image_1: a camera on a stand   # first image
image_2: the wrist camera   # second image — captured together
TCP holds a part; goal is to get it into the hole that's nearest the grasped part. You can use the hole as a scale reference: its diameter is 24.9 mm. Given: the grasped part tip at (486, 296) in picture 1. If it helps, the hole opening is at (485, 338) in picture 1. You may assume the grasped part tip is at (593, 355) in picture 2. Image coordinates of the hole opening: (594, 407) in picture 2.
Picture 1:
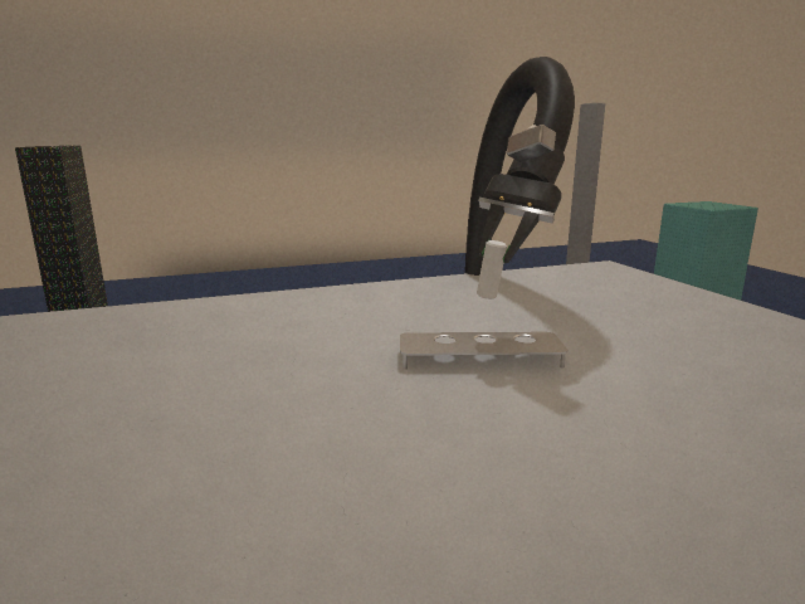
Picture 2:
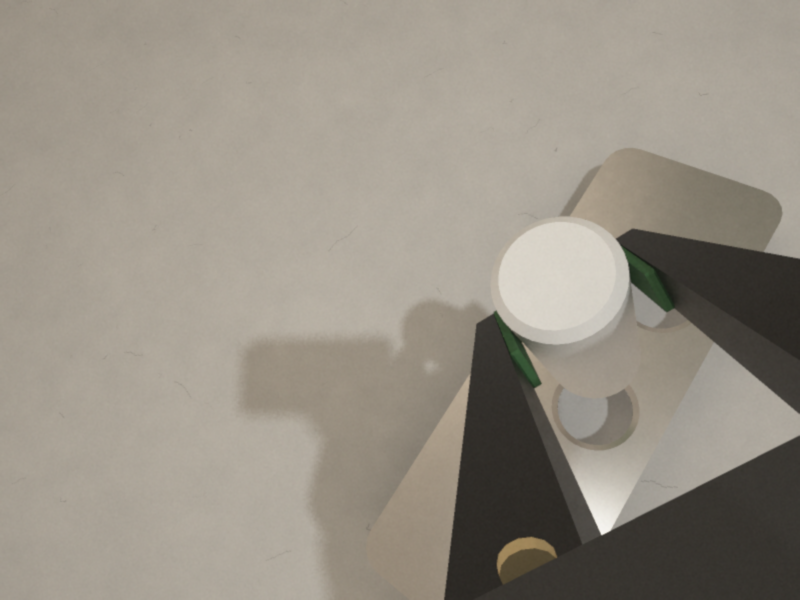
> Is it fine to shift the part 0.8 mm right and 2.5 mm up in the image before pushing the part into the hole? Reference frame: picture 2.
Not yet. That move goes the wrong way. Tilt the part's rear end 7.1 degrees right and 4.1 degrees up in the image, pivoting on its tip. Shift the part 0.8 mm right and 2.5 mm down in the image. Then slide it straight in.
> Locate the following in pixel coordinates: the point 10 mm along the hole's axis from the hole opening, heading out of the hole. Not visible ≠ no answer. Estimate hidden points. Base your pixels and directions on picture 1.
(485, 330)
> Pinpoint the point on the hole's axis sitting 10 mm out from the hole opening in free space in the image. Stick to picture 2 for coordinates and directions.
(595, 401)
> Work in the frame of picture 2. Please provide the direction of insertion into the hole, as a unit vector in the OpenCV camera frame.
[0.28, 0.38, 0.88]
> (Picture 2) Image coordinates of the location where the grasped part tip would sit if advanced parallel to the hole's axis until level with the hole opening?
(591, 401)
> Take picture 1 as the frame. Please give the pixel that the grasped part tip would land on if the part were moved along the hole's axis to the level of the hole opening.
(484, 339)
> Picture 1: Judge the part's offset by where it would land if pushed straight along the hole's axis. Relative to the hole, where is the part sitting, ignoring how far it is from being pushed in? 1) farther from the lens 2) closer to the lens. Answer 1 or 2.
2
